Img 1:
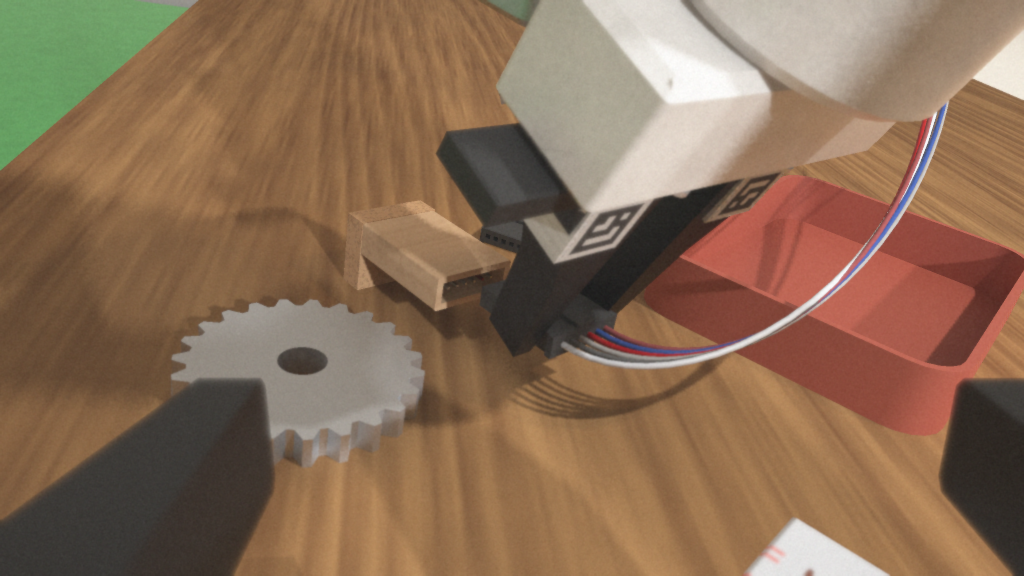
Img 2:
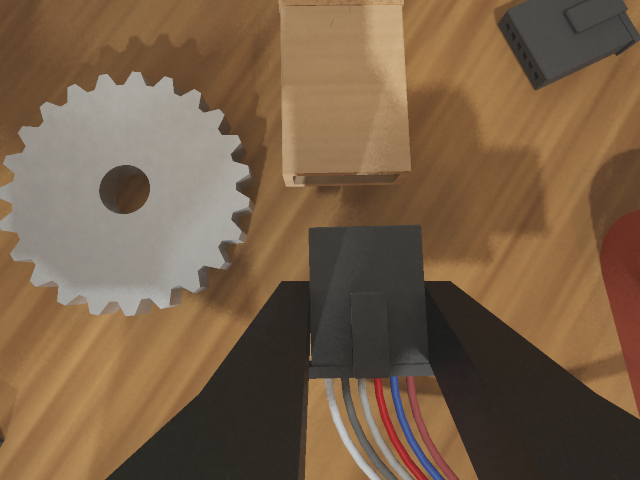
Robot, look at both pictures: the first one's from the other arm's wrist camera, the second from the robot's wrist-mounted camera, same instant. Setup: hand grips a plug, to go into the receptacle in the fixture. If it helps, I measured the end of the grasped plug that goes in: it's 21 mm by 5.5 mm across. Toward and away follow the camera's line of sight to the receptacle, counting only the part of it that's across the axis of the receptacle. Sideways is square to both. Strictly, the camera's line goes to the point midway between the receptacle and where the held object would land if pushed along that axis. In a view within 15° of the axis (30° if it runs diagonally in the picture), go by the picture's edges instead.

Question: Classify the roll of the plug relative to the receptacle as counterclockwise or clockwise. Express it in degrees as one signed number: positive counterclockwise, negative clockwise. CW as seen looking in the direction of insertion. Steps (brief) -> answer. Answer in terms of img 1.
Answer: Across its leading end, its midline runs from (509, 295) to (512, 276)
Matched to the receptacle, that would run from (508, 295) to (512, 276)
So it's rolled about 1° counterclockwise
Answer: 1
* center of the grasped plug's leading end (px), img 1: (510, 286)
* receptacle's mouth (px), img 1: (473, 285)
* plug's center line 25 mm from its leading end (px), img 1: (578, 331)
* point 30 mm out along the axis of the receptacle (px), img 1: (549, 338)
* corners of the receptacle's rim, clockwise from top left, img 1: (443, 283), (505, 267), (501, 286), (440, 303)
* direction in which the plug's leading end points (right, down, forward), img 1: [-0.66, -0.45, 0.60]
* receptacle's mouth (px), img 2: (345, 179)
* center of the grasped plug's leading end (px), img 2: (363, 227)
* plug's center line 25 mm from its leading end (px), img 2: (368, 361)
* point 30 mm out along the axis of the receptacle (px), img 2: (350, 325)
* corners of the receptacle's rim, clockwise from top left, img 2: (292, 176), (400, 174), (393, 182), (294, 184)
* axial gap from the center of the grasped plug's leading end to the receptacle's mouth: 11.0 mm
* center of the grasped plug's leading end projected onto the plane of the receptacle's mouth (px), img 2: (360, 172)
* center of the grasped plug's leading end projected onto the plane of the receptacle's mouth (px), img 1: (483, 268)
